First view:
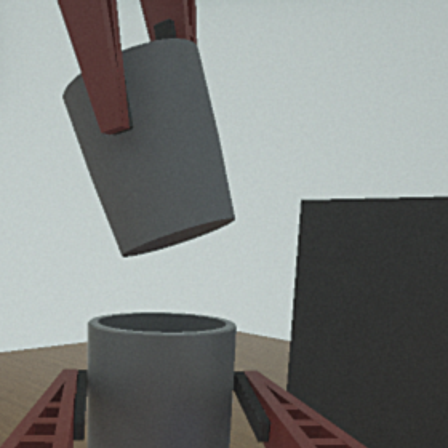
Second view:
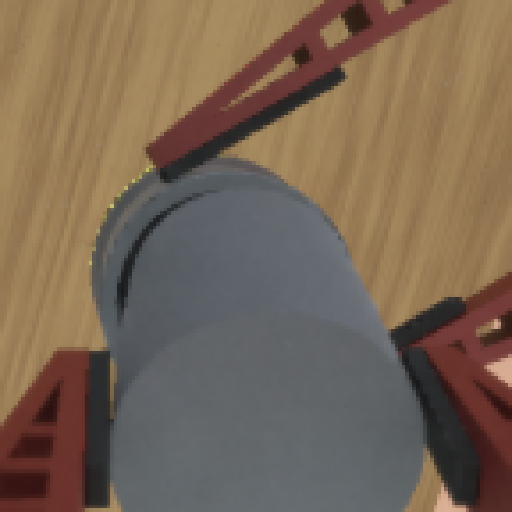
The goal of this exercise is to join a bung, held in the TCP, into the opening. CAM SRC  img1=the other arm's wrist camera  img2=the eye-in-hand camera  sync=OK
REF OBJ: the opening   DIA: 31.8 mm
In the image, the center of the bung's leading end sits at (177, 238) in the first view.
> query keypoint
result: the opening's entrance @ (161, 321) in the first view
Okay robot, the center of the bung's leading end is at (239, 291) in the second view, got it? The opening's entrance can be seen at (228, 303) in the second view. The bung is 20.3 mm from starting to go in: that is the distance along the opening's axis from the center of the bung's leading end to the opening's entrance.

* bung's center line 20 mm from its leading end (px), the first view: (153, 156)
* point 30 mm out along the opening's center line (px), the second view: (246, 329)
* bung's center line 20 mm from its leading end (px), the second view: (251, 367)
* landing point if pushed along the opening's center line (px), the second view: (228, 278)
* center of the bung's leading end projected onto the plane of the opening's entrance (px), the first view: (174, 323)
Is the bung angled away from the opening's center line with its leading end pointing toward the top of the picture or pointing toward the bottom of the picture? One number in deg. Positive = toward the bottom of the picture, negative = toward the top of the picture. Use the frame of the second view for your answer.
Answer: -20
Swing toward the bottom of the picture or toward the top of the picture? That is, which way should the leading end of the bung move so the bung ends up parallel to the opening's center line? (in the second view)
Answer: down
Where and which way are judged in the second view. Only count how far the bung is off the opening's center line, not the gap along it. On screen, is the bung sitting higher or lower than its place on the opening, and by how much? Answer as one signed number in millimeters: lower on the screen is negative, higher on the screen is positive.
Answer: +4 mm
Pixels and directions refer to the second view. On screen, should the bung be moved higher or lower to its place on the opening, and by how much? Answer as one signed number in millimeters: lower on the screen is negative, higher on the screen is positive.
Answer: -4 mm
